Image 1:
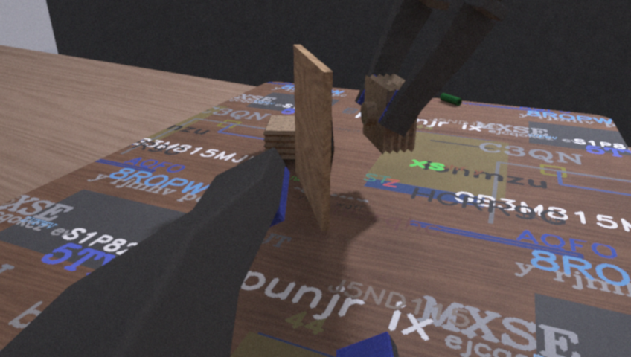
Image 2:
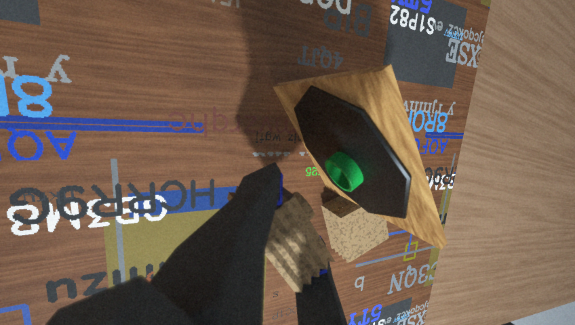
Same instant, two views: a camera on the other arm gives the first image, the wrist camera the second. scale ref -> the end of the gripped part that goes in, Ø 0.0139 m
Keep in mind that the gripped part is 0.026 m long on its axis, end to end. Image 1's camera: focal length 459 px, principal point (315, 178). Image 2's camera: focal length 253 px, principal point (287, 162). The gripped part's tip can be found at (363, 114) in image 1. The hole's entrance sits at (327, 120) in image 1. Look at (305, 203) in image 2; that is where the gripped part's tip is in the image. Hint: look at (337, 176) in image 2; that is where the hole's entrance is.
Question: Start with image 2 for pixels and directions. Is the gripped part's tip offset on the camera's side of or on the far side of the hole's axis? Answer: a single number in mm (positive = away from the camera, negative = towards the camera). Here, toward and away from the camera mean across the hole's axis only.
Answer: -3.2

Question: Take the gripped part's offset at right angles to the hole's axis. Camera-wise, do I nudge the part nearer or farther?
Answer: farther

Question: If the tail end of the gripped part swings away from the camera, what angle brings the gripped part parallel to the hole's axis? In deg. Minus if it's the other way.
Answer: 0
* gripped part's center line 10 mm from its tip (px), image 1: (380, 113)
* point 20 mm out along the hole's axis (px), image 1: (360, 118)
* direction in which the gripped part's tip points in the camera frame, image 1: [-0.98, 0.09, -0.20]
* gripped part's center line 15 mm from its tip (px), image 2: (278, 224)
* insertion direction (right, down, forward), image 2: [0.78, -0.58, 0.23]
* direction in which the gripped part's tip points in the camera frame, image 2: [0.78, -0.58, 0.23]
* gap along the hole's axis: 21.4 mm
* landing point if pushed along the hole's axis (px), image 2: (340, 175)
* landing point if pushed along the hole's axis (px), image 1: (328, 116)
